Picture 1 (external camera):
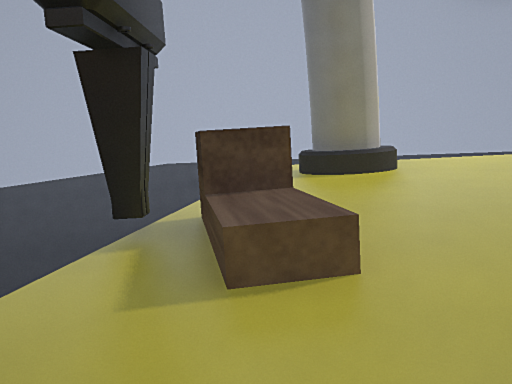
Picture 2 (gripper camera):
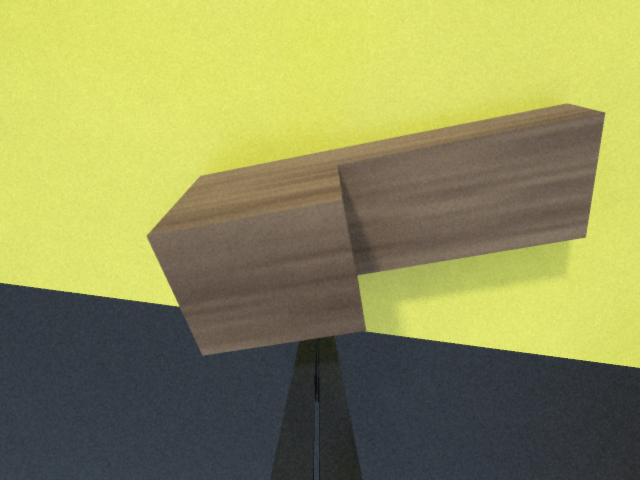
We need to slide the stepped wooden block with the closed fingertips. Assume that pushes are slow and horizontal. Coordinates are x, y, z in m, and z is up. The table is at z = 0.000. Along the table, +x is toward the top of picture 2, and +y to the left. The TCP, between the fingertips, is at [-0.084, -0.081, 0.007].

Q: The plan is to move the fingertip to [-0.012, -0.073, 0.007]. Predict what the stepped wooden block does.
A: It slides, and turns clockwise by about 40° (seen from above).

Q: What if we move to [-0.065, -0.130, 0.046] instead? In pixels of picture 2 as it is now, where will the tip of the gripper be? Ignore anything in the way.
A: [501, 386]

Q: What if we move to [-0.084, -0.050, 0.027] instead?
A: [223, 378]

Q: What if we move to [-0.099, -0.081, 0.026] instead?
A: [317, 406]
